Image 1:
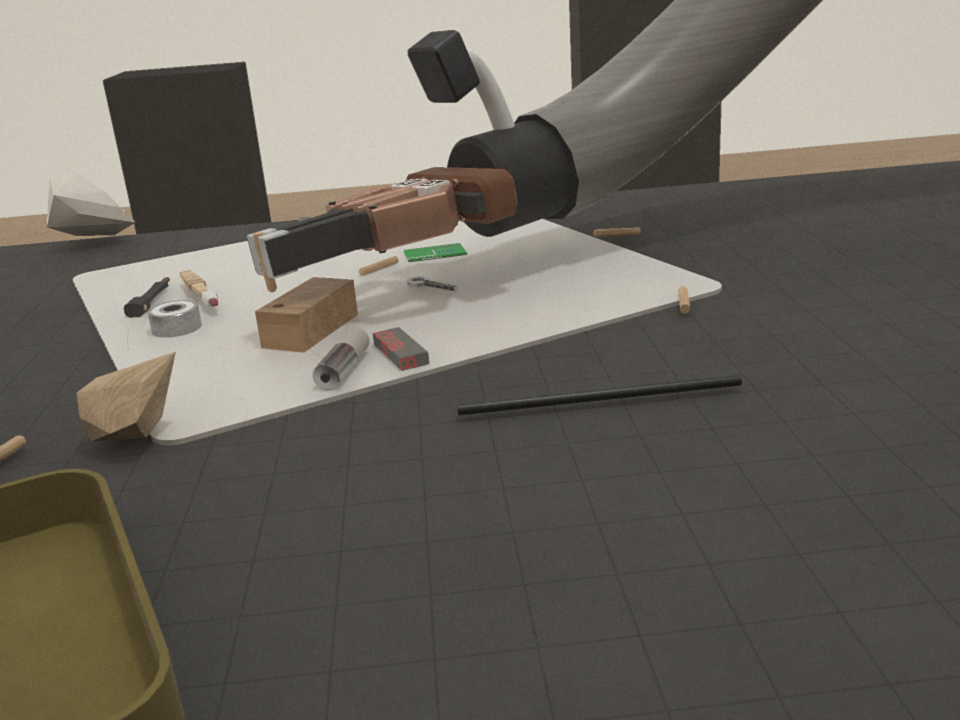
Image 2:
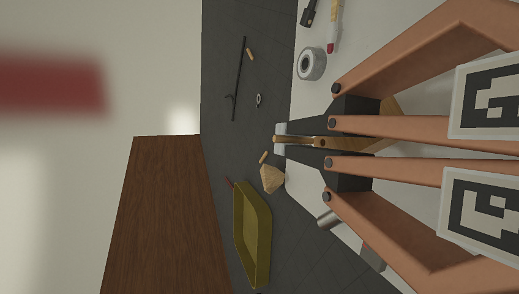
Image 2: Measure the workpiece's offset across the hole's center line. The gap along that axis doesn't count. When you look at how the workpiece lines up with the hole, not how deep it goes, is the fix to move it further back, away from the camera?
No
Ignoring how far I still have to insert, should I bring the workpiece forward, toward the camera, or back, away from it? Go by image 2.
I should bring it forward.
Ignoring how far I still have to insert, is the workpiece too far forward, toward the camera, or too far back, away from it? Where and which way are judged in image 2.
It's too far back.
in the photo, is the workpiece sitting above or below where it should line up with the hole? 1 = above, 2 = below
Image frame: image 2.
1
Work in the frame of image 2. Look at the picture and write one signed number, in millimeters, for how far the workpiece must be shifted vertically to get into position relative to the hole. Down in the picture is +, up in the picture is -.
+2 mm
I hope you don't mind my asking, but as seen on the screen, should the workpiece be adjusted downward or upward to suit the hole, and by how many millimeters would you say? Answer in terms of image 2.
Downward, 2 mm
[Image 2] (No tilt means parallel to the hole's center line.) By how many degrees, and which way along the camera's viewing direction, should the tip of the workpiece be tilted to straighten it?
3° away from the camera
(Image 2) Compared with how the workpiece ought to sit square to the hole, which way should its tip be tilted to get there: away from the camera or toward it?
Away from the camera
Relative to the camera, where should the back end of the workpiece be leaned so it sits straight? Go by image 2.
Toward the camera
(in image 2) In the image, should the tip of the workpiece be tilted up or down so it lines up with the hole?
up
